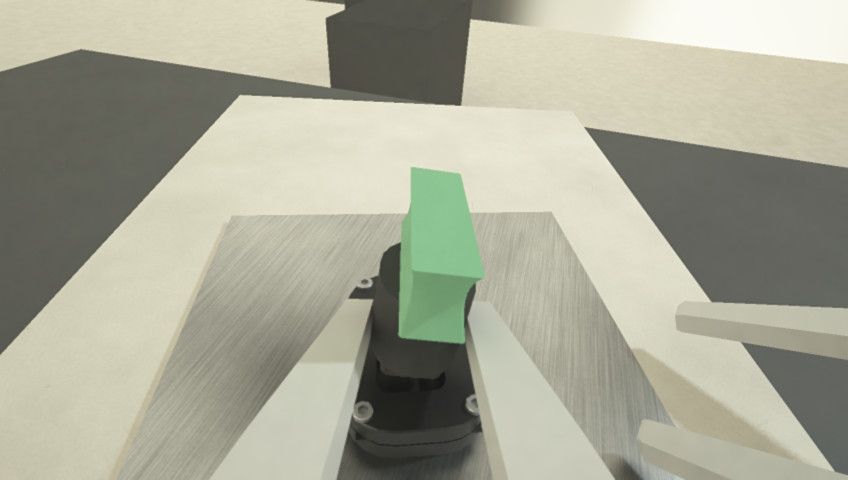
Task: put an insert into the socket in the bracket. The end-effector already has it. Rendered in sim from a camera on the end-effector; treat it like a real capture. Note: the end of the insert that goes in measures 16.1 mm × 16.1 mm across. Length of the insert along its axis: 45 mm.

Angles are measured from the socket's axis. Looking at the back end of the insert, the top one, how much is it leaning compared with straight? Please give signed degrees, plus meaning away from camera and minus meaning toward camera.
+5°
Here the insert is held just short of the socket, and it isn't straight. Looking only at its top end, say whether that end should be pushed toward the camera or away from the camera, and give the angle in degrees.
Toward the camera, 5°
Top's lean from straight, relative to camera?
5° away from the camera.
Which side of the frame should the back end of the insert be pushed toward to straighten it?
Left
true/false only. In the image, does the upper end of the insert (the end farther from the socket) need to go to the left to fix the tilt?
true
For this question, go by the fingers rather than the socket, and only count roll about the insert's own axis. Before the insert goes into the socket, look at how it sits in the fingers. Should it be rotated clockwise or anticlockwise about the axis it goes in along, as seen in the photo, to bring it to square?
It should be rotated clockwise.
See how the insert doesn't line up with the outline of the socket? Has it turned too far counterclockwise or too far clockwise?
clockwise
